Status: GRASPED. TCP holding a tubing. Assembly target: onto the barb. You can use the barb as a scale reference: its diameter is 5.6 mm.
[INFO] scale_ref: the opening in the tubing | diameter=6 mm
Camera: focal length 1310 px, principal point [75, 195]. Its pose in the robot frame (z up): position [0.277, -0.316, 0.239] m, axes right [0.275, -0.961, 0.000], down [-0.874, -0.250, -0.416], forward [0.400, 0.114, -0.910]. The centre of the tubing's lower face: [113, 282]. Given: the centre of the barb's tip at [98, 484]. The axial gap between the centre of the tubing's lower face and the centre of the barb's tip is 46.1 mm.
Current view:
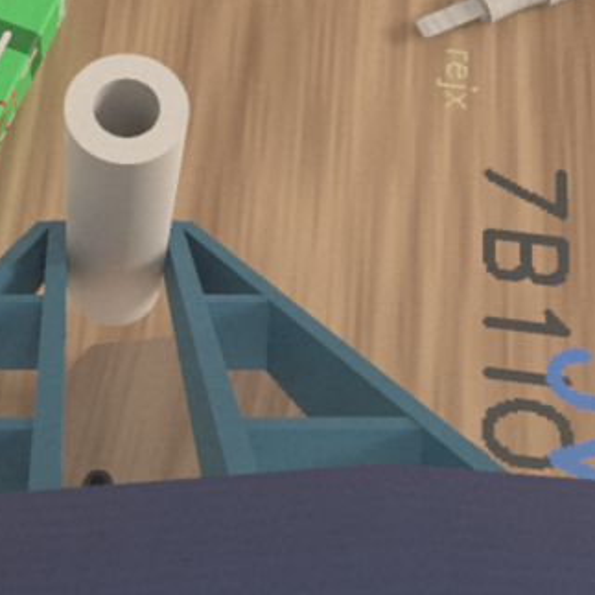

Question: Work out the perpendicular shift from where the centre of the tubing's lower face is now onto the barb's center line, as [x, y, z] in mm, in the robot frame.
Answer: [-13.9, -2.8, 0.0]

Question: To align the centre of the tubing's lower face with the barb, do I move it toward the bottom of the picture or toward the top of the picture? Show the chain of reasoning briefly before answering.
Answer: Bottom at [113, 282], barb at [98, 484]
Gap along the axis ≈ 46.1 mm
Pushed straight on, it lands at [105, 390]
Its miss has a component of 93.4 px toward the top of the picture
Scale that way ≈ 6.61 px/mm
Offset = 93.4 / 6.61 = 14.1 mm
So: down

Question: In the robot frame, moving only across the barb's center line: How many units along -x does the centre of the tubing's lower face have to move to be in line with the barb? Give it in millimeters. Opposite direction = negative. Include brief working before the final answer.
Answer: Move right ≈ -1.2 mm, along [0.28, -0.96, 0.00]
Move toward the bottom of the picture ≈ 14.1 mm, along [-0.96, -0.28, 0.00]
x: -1.2 × 0.28 + 14.1 × -0.96 = -13.9 mm
So: 13.9

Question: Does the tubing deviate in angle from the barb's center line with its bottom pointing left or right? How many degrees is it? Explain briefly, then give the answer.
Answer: Bottom at [113, 282]
30 mm back along its center line: [121, 174]
If it were straight, that would be at [121, 174]
The difference has a component of 0.0 px left
At about 10.14 px/mm, that's 0.0 / 10.14 = 0.0 mm
Its top leans asin(0.0 / 30) = 0° that way
So: 0 degrees

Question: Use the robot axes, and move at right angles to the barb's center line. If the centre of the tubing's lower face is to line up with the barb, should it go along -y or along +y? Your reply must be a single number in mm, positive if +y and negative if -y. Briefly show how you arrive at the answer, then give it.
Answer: Move right ≈ -1.2 mm, along [0.28, -0.96, 0.00]
Move toward the bottom of the picture ≈ 14.1 mm, along [-0.96, -0.28, 0.00]
y: -1.2 × -0.96 + 14.1 × -0.28 = -2.8 mm
So: -2.8

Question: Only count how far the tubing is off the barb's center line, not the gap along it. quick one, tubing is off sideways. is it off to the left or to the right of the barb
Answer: to the right

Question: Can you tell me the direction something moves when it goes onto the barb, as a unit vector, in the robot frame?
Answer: [0.00, 0.00, -1.00]

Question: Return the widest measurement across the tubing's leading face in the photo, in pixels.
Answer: 93 px

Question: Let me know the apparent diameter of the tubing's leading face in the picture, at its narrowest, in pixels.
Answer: 86 px

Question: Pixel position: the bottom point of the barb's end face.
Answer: [98, 499]

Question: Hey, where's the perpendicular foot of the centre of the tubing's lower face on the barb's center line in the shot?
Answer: [105, 397]
